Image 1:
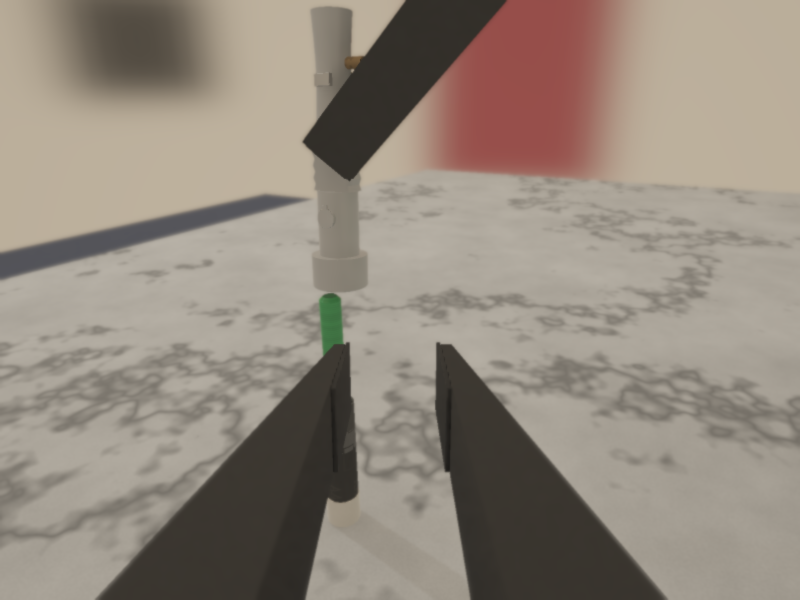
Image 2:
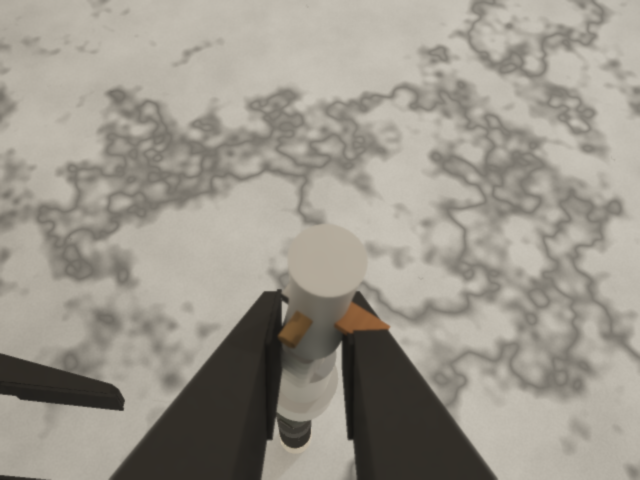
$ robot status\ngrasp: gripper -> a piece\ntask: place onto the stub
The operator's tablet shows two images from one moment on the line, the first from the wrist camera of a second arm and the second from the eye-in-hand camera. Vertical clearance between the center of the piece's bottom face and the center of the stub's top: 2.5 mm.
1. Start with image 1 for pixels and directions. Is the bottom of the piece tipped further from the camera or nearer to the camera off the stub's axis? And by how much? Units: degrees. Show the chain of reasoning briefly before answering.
If it were straight, the piece would be seen about 70° from end-on
It's seen about 74° from end-on
Its top leans 74 - 70 = 4° further from the camera, so its bottom points nearer to the camera
Answer: nearer, 4°

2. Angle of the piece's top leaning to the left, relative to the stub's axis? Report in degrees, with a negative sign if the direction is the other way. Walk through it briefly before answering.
Bottom at (340, 284)
50 mm back along its center line: (334, 113)
If it were straight, that would be at (331, 113)
The difference has a component of 4.0 px to the right
At about 3.63 px/mm, that's 4.0 / 3.63 = 1.1 mm
Its top leans asin(1.1 / 50) = 1° that way, so its bottom points to the left
Answer: -1

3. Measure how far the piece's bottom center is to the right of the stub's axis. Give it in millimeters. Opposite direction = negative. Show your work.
Bottom at (340, 284), stub at (329, 295)
Gap along the axis ≈ 2.5 mm
Pushed straight on, it lands at (341, 292)
Its miss has a component of 11.7 px to the right
Scale that way ≈ 3.25 px/mm
Offset = 11.7 / 3.25 = 3.6 mm
Answer: +3.6

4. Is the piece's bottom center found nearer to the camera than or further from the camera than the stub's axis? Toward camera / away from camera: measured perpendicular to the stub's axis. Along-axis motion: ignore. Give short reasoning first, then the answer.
Image 1: bottom at (340, 284), stub at (329, 295)
Image 2: bottom at (300, 387), stub at (291, 376)
Let g be the gap along the axis, d the offset away from image 1's camera, and s the offset to the right in image 1
s ≈ 3.6 mm
In image 1 it looks 3.1 mm out along the axis: 0.93 g + 0.35 d = 3.1
In image 2 it looks 2.2 mm across the axis (right is positive): 1.0 d - 0.04 s = 2.2
Solving: g = 2.5 mm, d = 2.3 mm
Answer: further
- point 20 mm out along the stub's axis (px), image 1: (325, 231)
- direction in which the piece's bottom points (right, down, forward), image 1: [0.00, 0.95, 0.31]
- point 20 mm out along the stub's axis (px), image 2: (289, 352)
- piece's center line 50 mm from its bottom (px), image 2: (314, 320)
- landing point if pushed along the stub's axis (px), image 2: (300, 389)

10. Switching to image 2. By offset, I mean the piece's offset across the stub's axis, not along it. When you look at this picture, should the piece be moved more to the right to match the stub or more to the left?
left

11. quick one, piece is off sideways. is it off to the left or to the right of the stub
to the right

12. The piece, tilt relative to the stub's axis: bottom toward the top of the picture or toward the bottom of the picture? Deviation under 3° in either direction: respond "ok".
ok
